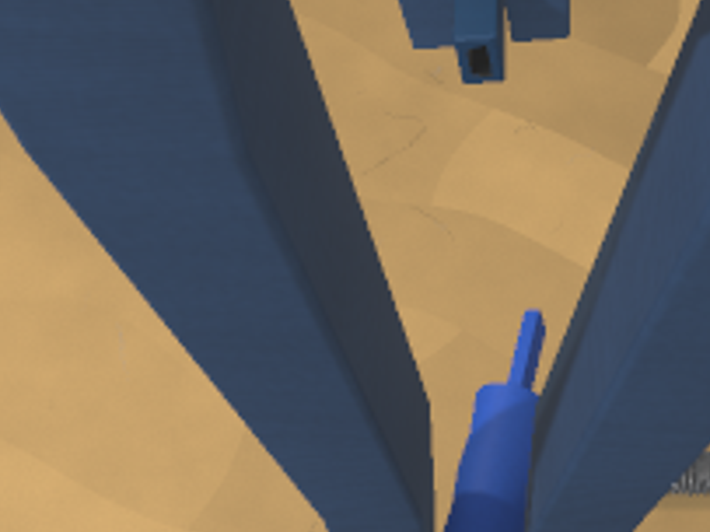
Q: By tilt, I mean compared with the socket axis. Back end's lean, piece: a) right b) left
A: b
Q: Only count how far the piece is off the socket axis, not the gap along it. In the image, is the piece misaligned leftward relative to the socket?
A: No
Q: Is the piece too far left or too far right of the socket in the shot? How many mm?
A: Right, 7.3 mm
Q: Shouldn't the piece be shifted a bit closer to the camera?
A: Yes
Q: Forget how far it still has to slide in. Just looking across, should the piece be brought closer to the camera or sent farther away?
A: closer
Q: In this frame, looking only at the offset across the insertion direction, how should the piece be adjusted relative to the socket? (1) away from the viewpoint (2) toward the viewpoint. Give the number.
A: 2
